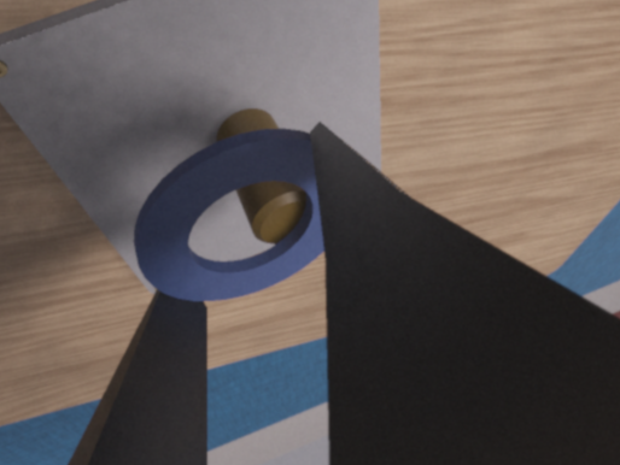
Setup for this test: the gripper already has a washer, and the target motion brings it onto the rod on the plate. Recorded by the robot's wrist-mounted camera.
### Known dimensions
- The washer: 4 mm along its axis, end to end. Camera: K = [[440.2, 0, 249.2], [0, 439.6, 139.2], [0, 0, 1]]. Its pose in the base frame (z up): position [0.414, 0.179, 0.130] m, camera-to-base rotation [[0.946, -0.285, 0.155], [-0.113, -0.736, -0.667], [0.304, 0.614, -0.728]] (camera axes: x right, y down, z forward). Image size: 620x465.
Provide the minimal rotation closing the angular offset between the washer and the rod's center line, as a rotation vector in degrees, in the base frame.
[0, -2, 0]

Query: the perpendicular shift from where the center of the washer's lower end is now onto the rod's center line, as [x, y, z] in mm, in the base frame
[12.7, -11.7, 0.0]

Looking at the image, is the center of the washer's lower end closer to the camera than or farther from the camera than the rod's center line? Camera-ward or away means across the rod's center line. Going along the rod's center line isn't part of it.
Closer

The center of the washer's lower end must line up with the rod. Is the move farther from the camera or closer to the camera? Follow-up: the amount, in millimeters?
14 mm farther

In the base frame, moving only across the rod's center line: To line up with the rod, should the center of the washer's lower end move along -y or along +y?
-y
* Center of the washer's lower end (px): (248, 218)
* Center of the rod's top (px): (290, 223)
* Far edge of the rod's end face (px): (297, 239)
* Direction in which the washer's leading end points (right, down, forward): [-0.33, -0.60, 0.73]
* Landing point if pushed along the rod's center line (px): (245, 211)
